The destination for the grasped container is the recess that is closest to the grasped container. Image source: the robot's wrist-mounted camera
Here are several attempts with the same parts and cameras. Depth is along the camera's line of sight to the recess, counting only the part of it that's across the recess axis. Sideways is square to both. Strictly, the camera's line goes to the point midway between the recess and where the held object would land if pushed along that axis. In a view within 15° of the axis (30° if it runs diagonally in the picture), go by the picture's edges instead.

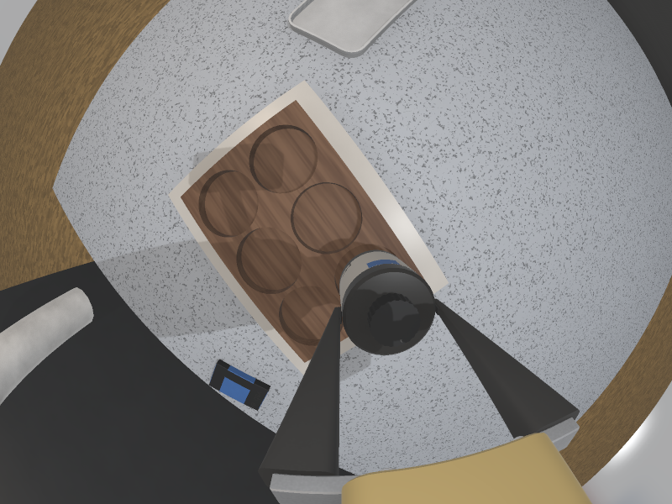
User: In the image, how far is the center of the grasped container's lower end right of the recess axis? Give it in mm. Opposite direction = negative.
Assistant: 2.1
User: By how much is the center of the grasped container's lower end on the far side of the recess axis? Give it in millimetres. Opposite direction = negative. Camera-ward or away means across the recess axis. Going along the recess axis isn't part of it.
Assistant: 2.1
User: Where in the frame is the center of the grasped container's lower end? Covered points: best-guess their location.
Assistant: (374, 284)
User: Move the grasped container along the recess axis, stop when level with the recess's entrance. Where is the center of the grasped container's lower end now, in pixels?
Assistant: (372, 279)

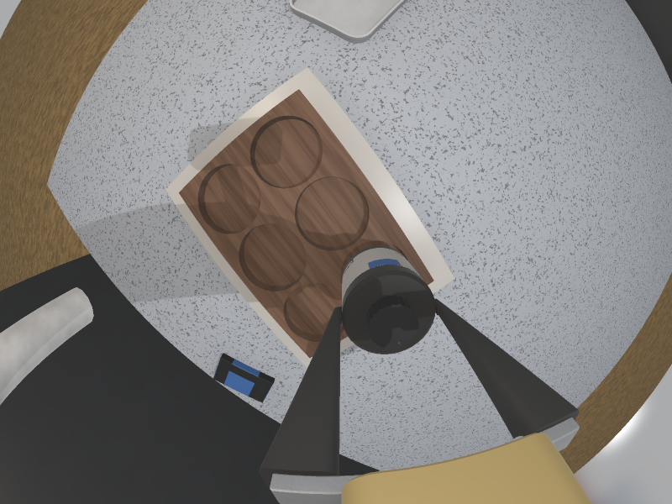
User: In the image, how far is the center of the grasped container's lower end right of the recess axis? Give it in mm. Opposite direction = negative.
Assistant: 0.0
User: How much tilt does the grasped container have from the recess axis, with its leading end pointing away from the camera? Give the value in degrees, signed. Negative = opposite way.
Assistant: 0
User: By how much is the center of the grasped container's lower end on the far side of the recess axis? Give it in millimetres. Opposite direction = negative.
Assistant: 0.1
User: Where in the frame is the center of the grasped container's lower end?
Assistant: (377, 279)
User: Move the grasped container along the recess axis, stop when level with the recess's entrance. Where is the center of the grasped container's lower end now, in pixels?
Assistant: (375, 275)

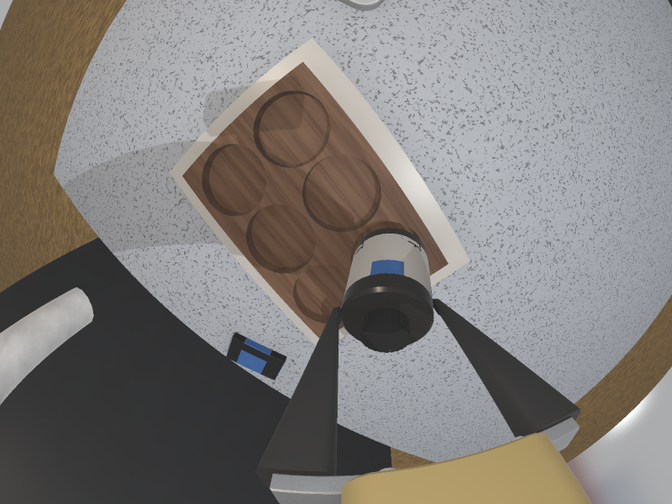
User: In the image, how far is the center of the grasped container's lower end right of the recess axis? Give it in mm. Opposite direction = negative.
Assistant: 2.0
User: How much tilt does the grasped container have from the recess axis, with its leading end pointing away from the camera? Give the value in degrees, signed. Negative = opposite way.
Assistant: -12
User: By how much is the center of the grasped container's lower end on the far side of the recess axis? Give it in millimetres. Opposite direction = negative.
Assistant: -2.2
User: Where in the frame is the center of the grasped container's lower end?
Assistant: (390, 258)
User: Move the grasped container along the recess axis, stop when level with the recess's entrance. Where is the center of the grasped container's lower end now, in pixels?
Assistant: (389, 254)

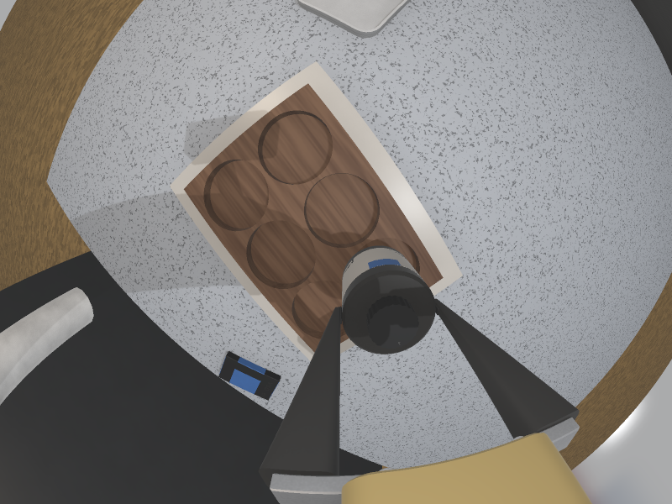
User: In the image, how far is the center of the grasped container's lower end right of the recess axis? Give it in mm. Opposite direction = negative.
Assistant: -8.4
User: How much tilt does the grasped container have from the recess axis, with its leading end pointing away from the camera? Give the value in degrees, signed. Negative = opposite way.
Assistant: 1
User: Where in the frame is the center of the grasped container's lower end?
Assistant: (377, 279)
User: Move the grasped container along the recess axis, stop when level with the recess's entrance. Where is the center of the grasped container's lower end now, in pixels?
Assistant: (376, 275)
